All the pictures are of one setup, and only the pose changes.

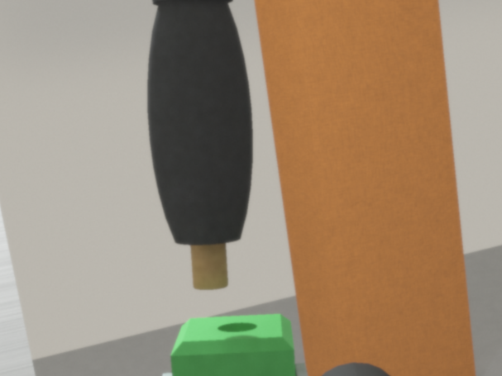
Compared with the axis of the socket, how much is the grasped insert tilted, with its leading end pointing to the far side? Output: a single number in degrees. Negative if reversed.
0

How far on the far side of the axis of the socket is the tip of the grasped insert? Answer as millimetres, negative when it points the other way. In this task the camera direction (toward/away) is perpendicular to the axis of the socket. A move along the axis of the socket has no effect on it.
1.1

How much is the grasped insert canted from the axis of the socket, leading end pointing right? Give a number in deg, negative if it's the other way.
0

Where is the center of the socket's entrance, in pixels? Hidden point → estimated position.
(237, 327)

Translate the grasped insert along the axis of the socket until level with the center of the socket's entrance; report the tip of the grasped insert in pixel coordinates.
(213, 326)

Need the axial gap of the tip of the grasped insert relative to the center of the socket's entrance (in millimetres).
5.5 mm

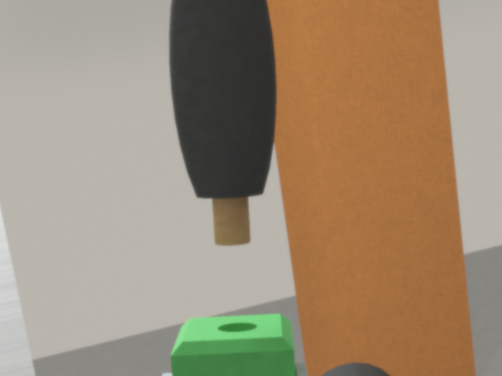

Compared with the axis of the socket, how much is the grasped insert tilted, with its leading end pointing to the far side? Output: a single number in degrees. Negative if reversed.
0

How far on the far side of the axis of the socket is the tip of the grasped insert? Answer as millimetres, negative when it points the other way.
0.0

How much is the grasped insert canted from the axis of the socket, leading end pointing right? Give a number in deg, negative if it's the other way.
0

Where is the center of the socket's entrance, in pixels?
(237, 327)

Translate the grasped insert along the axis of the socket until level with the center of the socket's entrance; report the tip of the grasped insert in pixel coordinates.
(237, 327)

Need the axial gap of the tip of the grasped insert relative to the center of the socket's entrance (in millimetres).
11.5 mm

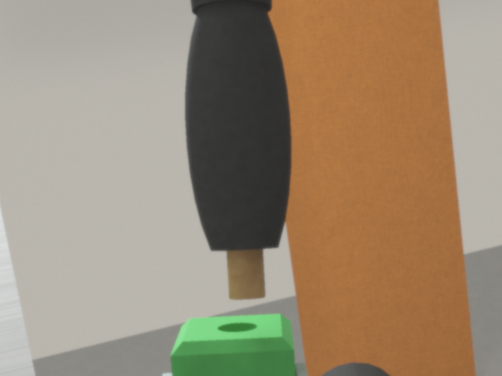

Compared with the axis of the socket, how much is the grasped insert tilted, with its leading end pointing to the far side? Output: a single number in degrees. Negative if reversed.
-8

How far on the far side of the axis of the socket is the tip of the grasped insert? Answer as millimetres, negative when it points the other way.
-3.8

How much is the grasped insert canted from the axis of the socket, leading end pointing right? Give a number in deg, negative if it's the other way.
0

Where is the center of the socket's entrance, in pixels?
(237, 327)

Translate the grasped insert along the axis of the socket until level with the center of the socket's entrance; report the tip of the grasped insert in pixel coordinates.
(249, 333)

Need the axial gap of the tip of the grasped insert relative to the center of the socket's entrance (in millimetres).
4.7 mm

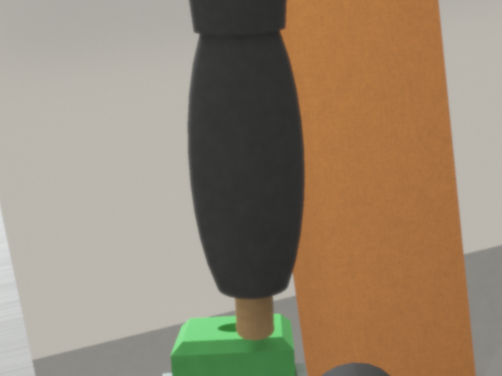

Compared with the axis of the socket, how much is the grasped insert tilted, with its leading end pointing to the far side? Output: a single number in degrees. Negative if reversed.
11

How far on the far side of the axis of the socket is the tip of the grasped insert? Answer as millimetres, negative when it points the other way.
-8.2

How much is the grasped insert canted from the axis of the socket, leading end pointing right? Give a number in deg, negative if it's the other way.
0

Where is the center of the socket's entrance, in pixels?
(237, 327)

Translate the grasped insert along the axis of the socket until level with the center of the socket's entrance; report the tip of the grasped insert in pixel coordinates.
(256, 341)

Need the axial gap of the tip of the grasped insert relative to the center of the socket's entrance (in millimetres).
1.2 mm

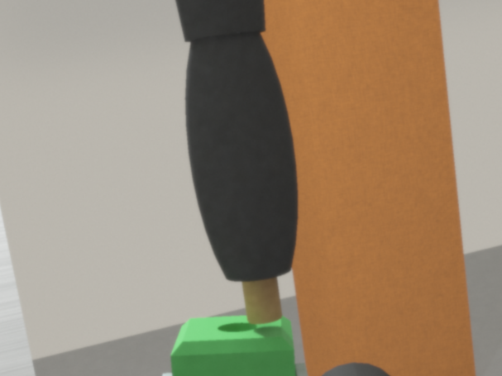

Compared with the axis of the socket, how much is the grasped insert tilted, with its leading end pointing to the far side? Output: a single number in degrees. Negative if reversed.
2

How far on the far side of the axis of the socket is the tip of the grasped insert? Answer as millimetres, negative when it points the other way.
-0.9

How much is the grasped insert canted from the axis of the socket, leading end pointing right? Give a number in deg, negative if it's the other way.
5

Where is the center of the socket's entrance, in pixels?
(237, 327)

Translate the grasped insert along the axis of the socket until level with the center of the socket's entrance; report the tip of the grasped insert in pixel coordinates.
(265, 327)

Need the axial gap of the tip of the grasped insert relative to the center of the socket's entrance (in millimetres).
1.1 mm

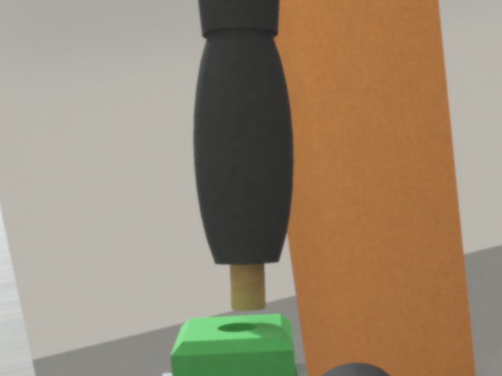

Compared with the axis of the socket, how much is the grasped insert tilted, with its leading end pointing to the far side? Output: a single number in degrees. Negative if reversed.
-6

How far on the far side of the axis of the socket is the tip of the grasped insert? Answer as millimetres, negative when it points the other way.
2.1

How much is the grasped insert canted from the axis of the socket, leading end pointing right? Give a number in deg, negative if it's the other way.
-1

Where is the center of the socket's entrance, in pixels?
(237, 327)

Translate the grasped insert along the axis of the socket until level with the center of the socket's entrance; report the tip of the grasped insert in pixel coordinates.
(249, 322)

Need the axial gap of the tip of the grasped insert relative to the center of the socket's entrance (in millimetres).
2.0 mm

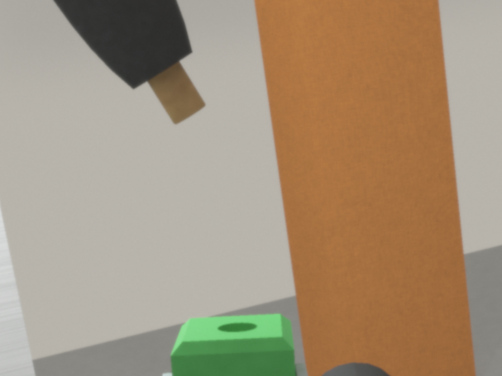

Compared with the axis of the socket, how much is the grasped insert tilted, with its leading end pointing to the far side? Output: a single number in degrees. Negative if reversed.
5

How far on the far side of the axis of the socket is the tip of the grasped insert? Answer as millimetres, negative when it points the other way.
-1.1

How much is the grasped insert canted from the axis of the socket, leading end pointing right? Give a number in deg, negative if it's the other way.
29

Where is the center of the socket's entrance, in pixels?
(237, 327)

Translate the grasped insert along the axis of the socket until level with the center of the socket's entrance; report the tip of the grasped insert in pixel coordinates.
(204, 331)

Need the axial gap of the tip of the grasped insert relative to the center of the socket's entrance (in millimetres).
28.3 mm

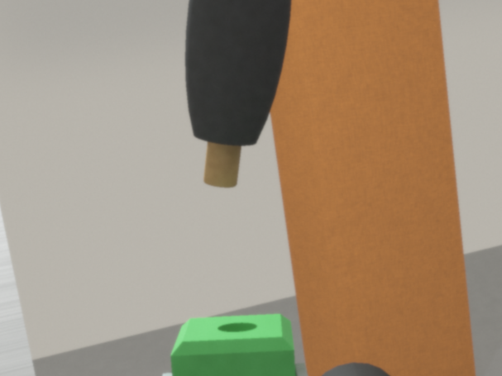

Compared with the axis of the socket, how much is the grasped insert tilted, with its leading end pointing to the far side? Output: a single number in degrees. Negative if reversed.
9

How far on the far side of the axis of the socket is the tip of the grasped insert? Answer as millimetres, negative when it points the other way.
8.6

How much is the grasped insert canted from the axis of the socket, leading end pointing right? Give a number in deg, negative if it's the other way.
-10

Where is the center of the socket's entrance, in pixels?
(237, 327)

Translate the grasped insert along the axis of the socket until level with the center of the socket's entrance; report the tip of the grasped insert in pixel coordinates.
(227, 313)

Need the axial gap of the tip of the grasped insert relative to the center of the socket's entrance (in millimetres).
18.7 mm
